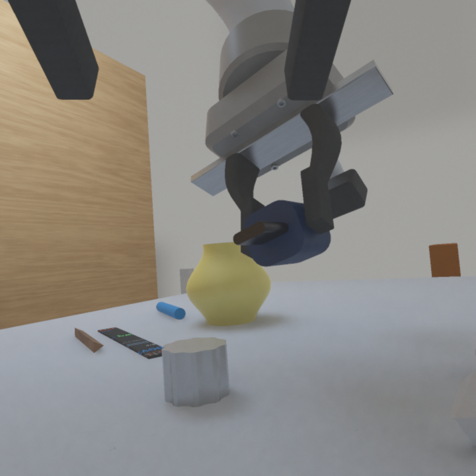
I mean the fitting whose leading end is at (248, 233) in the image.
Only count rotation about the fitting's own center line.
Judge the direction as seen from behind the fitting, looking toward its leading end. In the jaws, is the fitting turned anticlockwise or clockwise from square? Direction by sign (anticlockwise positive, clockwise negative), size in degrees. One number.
-3
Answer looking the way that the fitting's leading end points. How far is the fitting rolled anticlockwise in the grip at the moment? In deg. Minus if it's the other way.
-3
